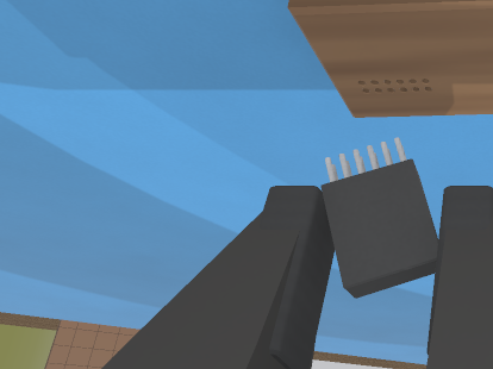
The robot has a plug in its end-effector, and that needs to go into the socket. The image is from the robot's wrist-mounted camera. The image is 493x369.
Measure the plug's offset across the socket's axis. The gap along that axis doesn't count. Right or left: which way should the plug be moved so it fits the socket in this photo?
right
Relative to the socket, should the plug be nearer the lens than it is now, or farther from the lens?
Farther
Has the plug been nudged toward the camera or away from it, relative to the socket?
Toward it
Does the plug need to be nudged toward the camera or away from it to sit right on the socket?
Away from it
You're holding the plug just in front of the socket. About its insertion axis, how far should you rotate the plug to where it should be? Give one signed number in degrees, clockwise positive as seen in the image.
-3°
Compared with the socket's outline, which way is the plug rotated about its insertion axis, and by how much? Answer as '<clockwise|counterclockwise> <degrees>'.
clockwise 3
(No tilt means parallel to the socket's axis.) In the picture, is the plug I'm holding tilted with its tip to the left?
Yes
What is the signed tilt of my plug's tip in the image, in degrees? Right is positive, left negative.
-18°
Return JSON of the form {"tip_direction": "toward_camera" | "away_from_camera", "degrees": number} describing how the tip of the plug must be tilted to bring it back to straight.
{"tip_direction": "toward_camera", "degrees": 7}
